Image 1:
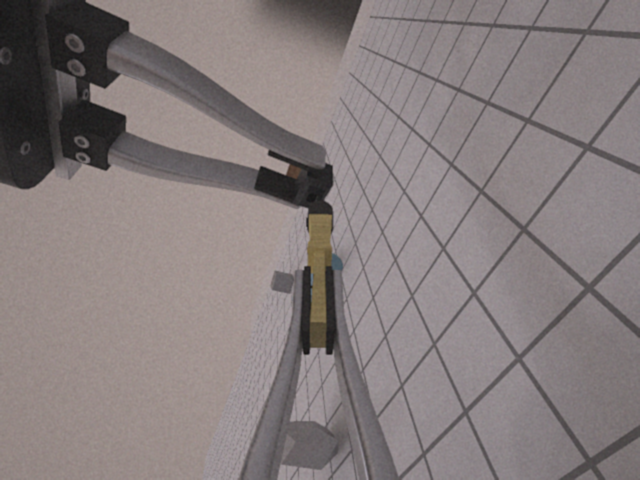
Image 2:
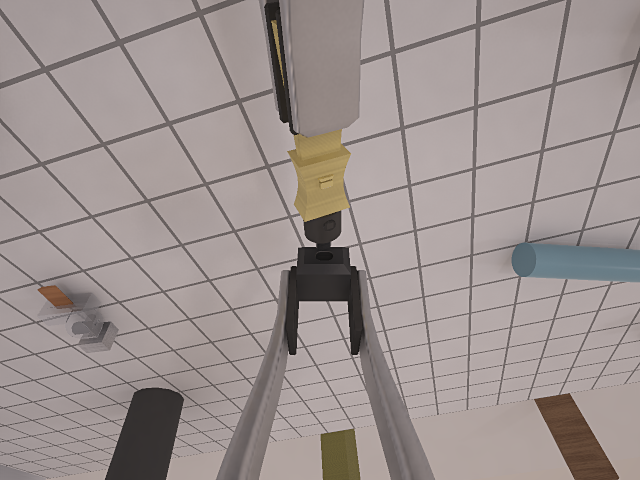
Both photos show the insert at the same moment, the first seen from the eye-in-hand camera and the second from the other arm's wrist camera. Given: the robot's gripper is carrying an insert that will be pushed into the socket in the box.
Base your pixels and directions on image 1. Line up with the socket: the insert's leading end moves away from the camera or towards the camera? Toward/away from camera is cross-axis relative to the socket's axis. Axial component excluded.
towards
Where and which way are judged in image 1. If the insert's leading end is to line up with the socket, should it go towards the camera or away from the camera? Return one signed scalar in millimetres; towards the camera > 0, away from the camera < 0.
1.4
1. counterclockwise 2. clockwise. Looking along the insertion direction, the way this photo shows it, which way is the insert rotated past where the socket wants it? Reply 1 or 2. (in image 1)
1
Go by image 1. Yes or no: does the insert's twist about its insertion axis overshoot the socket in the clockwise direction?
No
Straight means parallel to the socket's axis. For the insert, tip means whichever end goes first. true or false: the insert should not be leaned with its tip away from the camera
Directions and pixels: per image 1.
true
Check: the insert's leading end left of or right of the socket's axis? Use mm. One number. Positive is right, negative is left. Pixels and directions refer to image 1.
3.9
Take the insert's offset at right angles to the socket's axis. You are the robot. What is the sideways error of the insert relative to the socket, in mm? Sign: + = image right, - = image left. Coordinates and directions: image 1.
+3.9 mm
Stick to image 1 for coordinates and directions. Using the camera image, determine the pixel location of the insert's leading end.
(320, 201)
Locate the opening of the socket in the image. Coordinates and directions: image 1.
(311, 198)
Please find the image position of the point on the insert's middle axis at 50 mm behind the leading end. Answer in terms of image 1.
(318, 298)
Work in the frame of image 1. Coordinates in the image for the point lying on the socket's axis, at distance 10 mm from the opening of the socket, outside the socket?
(310, 214)
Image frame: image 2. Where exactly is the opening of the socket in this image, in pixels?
(324, 255)
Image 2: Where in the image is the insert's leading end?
(323, 245)
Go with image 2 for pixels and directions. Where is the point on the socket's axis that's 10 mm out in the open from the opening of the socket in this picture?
(324, 231)
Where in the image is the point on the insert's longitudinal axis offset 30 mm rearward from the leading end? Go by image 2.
(319, 165)
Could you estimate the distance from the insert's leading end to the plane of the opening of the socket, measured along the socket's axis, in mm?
0.3 mm
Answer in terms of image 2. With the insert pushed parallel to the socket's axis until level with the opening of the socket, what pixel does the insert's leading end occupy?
(323, 246)
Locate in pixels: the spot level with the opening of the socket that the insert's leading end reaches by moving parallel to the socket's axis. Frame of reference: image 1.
(320, 201)
